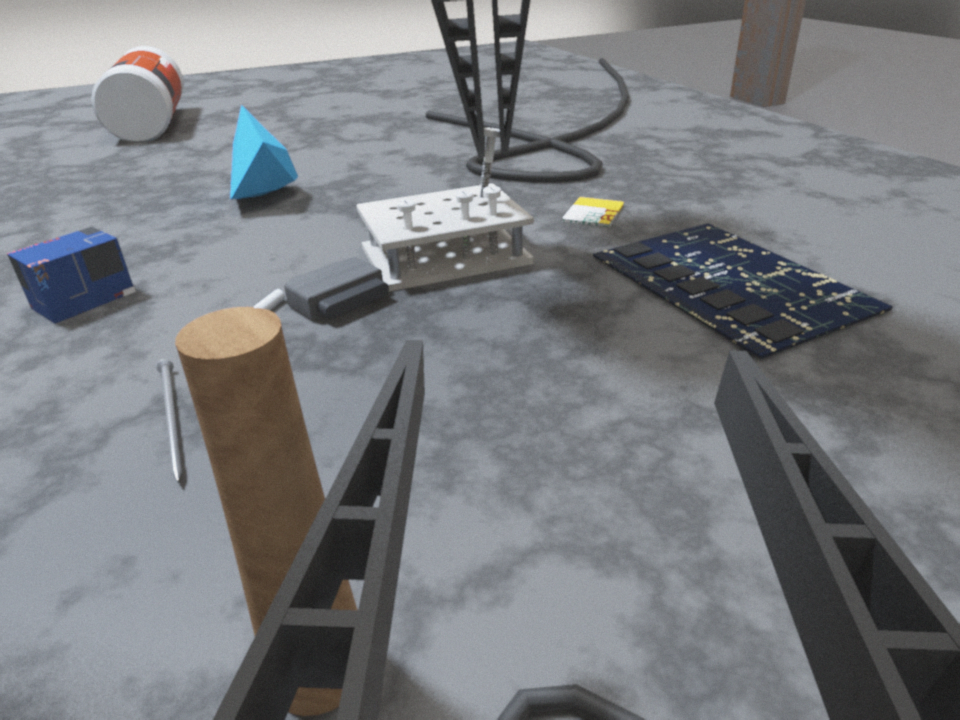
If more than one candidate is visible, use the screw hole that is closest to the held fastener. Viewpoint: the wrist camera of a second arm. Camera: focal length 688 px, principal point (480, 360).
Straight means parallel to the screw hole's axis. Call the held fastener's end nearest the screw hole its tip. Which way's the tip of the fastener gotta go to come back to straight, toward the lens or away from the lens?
Away
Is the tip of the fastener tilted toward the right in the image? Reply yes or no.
no
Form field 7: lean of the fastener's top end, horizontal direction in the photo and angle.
Right, 10°
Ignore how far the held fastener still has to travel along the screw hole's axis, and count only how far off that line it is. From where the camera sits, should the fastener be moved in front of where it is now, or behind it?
in front
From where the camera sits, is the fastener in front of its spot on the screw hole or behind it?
behind
